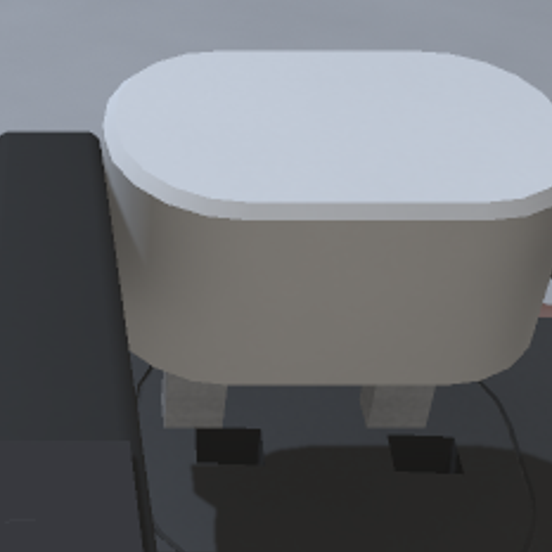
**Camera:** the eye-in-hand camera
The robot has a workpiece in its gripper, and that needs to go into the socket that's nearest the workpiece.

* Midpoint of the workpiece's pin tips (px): [291, 417]
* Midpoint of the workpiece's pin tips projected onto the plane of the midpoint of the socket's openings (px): [284, 456]
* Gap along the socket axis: 6.5 mm
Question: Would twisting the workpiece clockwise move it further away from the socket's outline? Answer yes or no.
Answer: No
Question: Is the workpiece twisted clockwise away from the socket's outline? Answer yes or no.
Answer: No
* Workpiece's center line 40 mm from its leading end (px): [340, 120]
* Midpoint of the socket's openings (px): [326, 449]
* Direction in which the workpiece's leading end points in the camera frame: [0.00, 0.82, 0.57]
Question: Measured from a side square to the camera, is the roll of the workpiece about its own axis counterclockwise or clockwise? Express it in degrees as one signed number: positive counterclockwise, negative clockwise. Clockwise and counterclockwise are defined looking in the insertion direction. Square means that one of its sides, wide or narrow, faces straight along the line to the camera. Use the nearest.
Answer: 16.2
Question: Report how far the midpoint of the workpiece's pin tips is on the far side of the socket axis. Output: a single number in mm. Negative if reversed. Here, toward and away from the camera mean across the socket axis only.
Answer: -2.3
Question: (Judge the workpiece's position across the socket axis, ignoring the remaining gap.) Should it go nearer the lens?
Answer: No
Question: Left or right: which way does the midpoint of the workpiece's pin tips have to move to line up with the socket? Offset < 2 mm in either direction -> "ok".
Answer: Right
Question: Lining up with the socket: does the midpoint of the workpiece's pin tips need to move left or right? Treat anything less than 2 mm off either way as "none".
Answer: Right
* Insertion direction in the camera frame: [0.00, 0.82, 0.57]
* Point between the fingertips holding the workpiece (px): [319, 197]
